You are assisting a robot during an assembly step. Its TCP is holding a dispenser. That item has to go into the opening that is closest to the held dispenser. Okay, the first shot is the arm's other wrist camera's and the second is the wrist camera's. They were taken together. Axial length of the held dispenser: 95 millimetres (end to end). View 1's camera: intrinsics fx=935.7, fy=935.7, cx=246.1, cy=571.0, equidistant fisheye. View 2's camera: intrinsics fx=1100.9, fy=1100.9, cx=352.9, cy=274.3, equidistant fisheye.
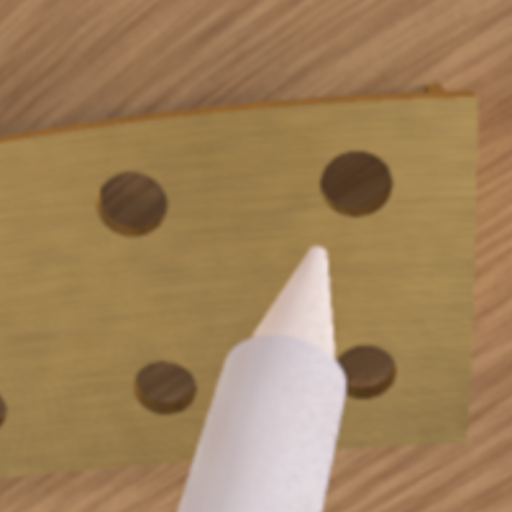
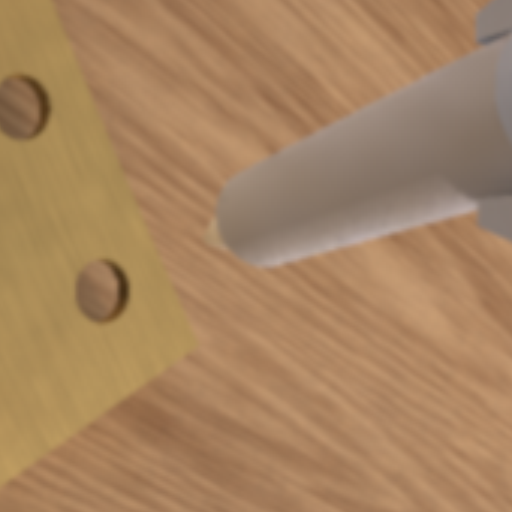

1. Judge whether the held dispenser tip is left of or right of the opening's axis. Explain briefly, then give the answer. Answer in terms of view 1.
Leading end at [317, 253], opening at [356, 184]
Gap along the axis ≈ 34.7 mm
Pushed straight in, it lands at [305, 166]
Its miss has a component of 46.3 px left
Scale that way ≈ 6.09 px/mm
Offset = 46.3 / 6.09 = 7.6 mm
Final answer: left

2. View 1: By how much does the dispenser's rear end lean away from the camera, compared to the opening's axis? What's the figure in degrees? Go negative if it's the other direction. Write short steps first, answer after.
Leading end at [317, 253]
30 mm back along its center line: [273, 421]
If it were straight, that would be at [333, 372]
The difference has a component of 44.6 px away from the camera
At about 7.78 px/mm, that's 44.6 / 7.78 = 5.7 mm
Its rear end leans asin(5.7 / 30) = 11° that way, so its leading end points toward the camera
Final answer: +11

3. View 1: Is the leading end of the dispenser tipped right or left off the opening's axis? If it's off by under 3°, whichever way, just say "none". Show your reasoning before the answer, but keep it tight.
Leading end at [317, 253]
30 mm back along its center line: [273, 421]
If it were straight, that would be at [333, 372]
The difference has a component of 71.0 px left
At about 9.3 px/mm, that's 71.0 / 9.3 = 7.6 mm
Its rear end leans asin(7.6 / 30) = 15° that way, so its leading end points right
Final answer: right

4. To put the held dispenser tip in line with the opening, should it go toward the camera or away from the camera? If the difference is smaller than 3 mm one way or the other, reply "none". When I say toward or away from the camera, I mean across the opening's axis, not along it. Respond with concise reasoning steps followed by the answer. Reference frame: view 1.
View 1: leading end at [317, 253], opening at [356, 184]
View 2: leading end at [210, 237], opening at [102, 291]
Let g be the gap along the axis, d the offset away from view 1's camera, and s the offset to the right in view 1
s ≈ -7.6 mm
In view 1 it looks 7.6 mm out along the axis: 0.36 g + 0.93 d + 0.06 s = 7.6
In view 2 it looks 17.1 mm out along the axis: 0.51 g - 0.68 d + 0.52 s = 17.1
Solving: g = 34.8 mm, d = -4.8 mm
Final answer: away
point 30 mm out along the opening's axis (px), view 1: [376, 259]
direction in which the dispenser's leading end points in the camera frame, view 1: [0.21, -0.83, 0.51]
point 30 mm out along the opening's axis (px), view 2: [195, 293]
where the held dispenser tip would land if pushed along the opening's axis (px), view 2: [100, 242]
